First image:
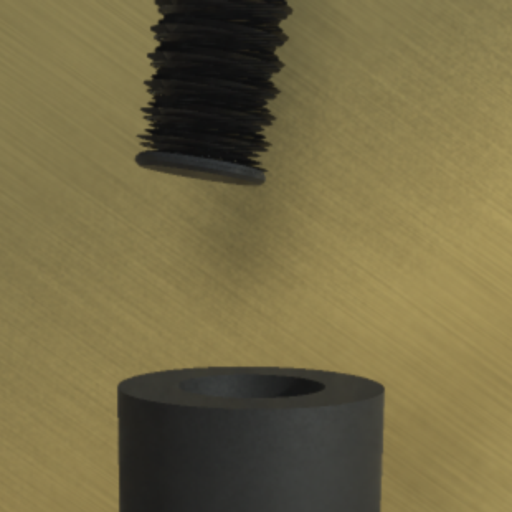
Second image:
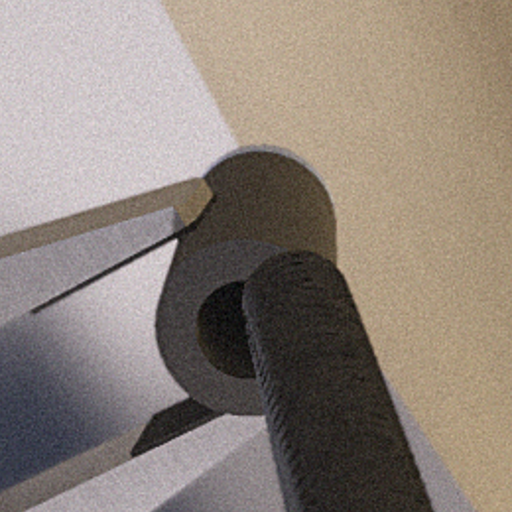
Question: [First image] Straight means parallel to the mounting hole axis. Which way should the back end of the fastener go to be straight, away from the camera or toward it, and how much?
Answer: Toward the camera, 4 degrees.
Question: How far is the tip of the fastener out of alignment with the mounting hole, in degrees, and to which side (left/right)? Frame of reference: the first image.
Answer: 8 degrees, left
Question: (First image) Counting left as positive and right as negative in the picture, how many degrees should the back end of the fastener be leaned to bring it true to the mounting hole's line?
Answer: 8°
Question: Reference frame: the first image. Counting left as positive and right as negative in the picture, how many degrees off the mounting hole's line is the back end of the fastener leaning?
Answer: -8°
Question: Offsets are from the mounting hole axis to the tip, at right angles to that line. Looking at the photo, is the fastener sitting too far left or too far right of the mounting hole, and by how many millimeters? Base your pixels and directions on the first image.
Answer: Too far left, 5.9 mm
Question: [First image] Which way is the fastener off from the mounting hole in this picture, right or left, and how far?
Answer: Left, 5.9 mm
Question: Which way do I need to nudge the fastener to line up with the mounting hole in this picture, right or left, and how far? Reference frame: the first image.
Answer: Right, 5.9 mm
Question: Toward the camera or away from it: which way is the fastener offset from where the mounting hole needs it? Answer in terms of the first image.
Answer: Away
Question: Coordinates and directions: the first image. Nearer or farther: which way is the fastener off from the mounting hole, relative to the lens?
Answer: Farther
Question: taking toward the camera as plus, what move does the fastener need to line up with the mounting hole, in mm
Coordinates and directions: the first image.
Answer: +13.4 mm
